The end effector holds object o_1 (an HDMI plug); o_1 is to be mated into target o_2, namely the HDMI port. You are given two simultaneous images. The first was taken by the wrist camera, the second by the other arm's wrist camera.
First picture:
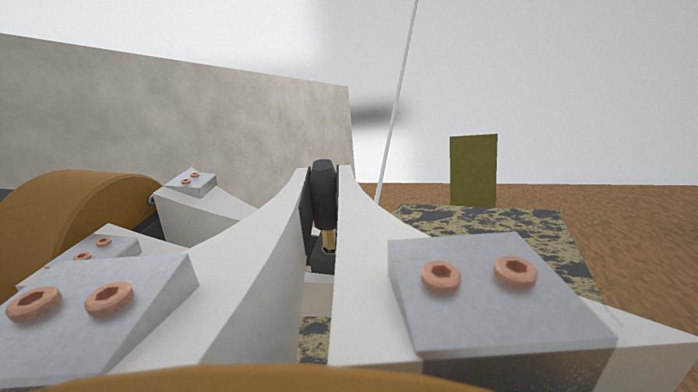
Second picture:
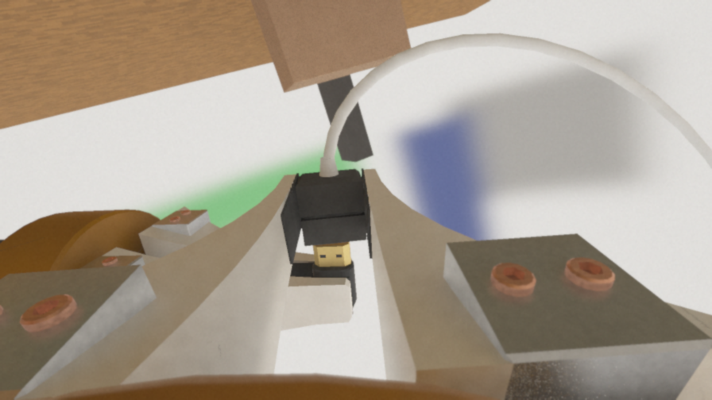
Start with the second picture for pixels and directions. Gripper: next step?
Roll the HDMI plug 9 degrees clockwise, as seen from its rear end. Move the HDMI plug 2.1 mm to the right. Then guide it straight in.
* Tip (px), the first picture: (329, 239)
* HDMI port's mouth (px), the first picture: (331, 242)
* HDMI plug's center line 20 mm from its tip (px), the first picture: (325, 194)
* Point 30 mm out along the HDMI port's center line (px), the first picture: (324, 174)
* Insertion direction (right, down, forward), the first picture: [0.06, 0.89, 0.44]
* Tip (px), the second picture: (330, 243)
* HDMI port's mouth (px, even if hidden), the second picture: (335, 235)
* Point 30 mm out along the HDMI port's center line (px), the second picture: (342, 301)
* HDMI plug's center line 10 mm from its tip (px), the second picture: (333, 266)
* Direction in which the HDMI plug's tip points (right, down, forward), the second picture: [-0.07, -0.94, -0.34]
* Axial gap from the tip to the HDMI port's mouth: 3.0 mm
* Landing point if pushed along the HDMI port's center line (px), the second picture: (329, 236)
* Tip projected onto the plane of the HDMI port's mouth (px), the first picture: (330, 245)
